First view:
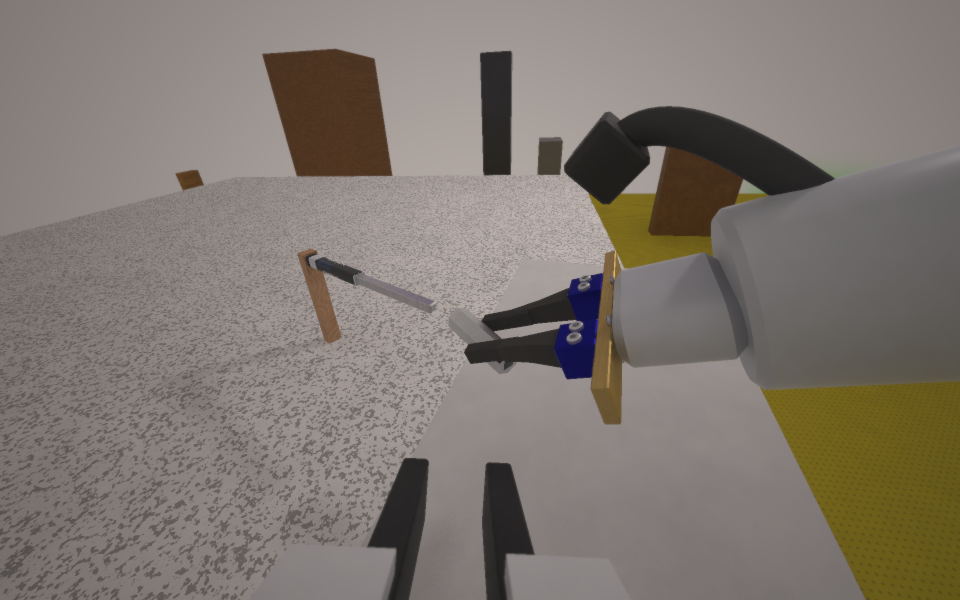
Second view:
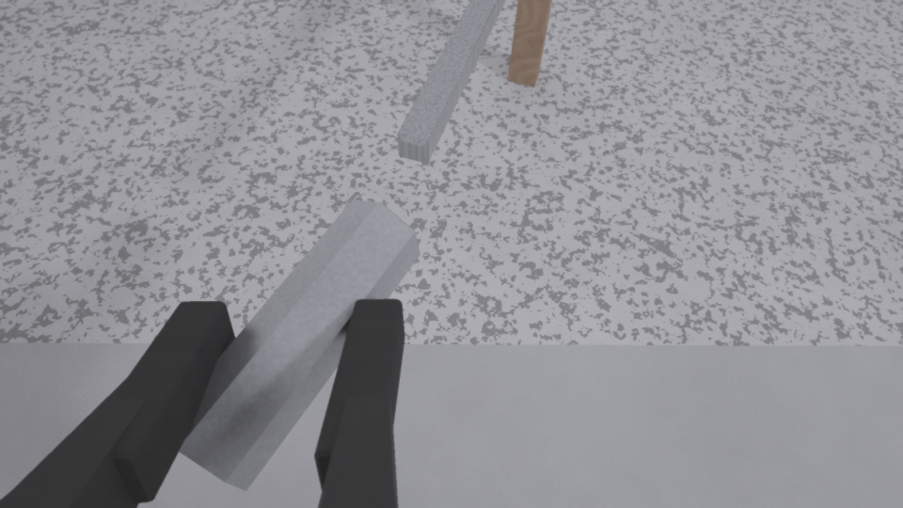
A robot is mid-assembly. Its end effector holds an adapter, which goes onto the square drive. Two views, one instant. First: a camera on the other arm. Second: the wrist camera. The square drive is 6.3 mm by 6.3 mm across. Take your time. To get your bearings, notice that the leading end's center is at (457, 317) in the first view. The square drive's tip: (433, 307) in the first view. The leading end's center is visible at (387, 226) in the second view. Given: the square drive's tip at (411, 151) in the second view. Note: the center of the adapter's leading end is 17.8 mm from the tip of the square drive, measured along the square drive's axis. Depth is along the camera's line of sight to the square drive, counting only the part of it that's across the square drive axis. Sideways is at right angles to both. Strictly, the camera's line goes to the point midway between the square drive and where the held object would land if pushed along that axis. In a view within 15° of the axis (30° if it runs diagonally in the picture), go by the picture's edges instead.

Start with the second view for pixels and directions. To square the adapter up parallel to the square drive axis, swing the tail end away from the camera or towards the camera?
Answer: towards
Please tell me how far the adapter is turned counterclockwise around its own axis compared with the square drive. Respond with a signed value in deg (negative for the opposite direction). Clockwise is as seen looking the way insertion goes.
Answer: 3
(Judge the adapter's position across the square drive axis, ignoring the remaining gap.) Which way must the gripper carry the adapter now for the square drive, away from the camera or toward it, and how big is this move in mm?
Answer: Toward the camera, 0.8 mm.
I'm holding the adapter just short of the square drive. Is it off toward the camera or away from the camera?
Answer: It's off away from the camera.
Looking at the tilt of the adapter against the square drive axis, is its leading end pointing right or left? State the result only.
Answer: right
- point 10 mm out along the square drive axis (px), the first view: (445, 312)
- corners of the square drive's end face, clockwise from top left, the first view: (430, 306), (436, 302), (436, 309), (431, 313)
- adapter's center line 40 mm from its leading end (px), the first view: (500, 355)
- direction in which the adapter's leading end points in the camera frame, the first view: [-0.62, -0.48, 0.62]
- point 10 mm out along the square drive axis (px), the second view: (393, 187)
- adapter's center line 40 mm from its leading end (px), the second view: (233, 422)
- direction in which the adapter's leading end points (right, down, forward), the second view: [0.52, -0.75, 0.41]
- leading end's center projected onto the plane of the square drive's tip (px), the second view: (420, 159)
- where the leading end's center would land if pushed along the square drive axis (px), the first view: (435, 308)
